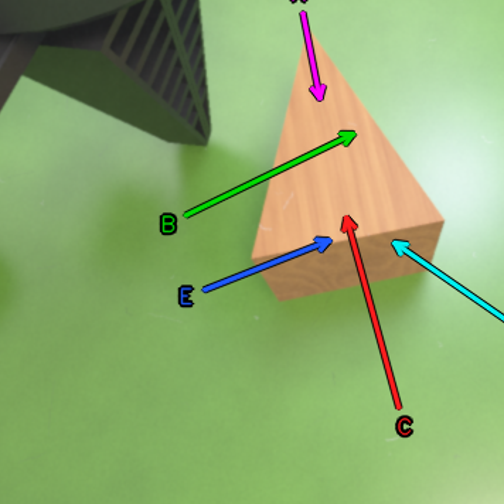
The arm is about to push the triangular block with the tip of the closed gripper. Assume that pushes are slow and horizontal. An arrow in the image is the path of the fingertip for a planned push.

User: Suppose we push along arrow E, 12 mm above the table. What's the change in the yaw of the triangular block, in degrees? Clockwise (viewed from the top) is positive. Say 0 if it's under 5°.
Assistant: -24

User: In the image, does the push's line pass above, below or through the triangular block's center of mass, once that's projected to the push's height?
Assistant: Below it

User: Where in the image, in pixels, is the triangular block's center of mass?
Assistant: (338, 190)

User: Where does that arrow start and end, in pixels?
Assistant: From (204, 289) to (328, 240)
